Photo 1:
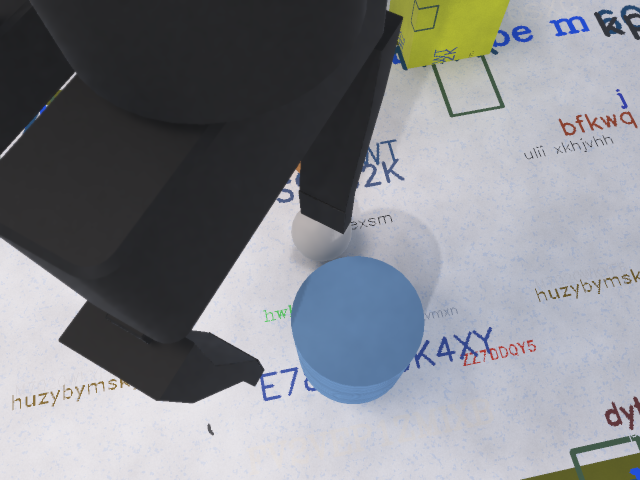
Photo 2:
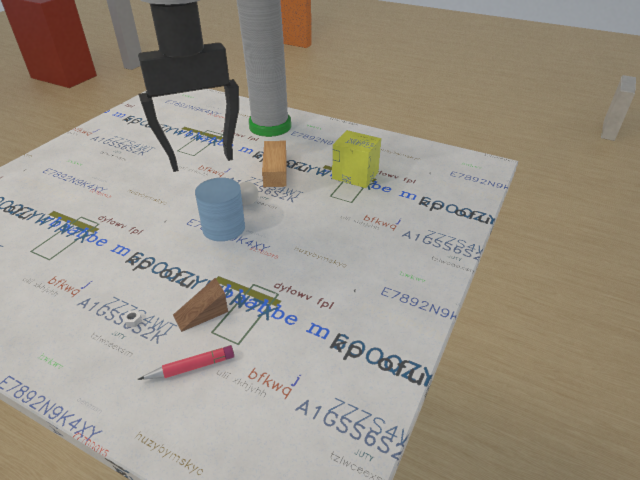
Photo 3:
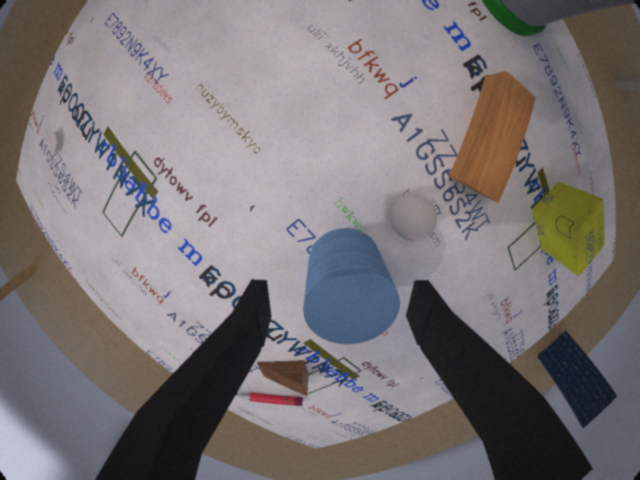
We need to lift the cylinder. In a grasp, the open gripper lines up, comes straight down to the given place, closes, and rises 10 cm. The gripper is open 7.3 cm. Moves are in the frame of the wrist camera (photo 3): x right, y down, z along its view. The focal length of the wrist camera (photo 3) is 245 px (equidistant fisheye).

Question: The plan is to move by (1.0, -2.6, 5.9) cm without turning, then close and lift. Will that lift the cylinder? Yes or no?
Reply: No
